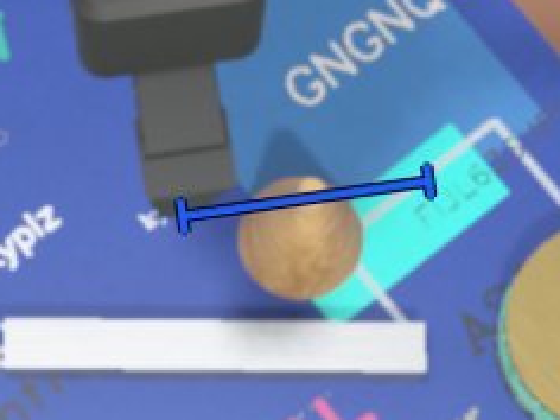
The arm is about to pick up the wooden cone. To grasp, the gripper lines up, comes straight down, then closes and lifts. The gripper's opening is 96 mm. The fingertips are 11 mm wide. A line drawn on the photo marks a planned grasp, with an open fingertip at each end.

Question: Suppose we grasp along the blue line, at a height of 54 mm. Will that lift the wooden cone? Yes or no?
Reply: Yes
